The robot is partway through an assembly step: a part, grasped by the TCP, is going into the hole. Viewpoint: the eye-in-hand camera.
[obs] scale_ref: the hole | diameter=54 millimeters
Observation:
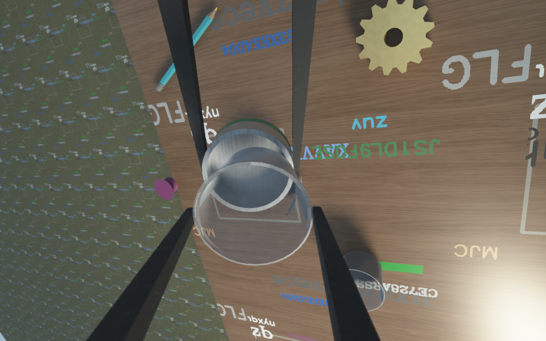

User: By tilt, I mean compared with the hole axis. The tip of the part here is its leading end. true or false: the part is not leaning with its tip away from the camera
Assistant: false
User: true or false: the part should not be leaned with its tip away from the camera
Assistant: true
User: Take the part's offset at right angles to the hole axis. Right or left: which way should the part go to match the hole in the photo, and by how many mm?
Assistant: Left, 7.4 mm
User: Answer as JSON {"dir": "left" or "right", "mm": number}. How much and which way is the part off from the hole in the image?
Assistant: {"dir": "right", "mm": 7.4}
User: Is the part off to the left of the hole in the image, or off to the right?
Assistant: It's off to the right.
